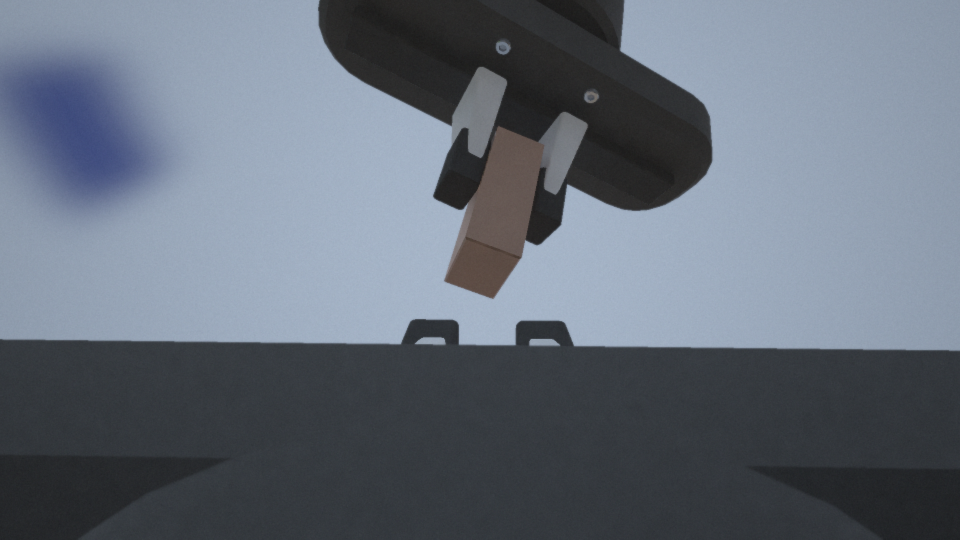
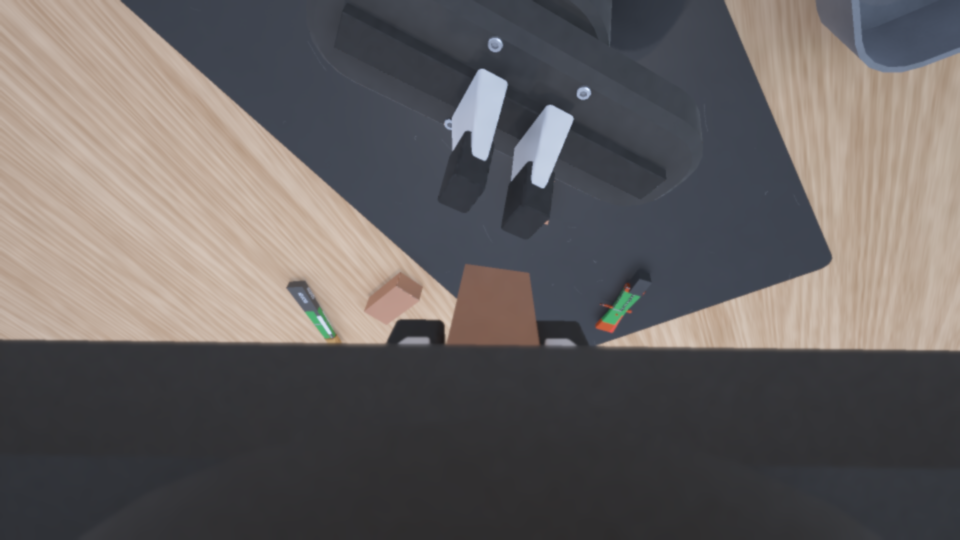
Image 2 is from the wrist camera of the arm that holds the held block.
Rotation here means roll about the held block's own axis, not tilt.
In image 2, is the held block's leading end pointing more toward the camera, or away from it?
Away
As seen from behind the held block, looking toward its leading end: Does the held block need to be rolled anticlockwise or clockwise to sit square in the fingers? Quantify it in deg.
Anticlockwise, 7°
